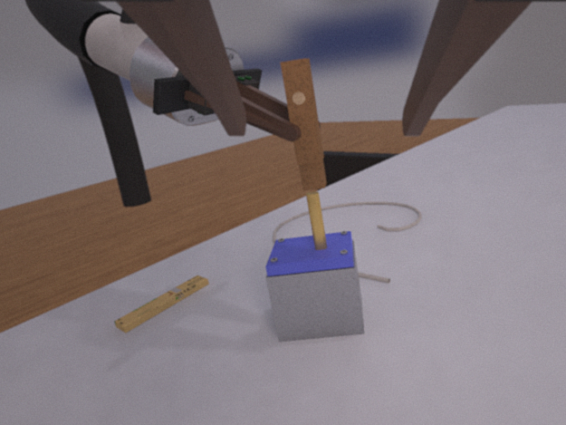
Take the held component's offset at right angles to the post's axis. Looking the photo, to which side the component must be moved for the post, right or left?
Left
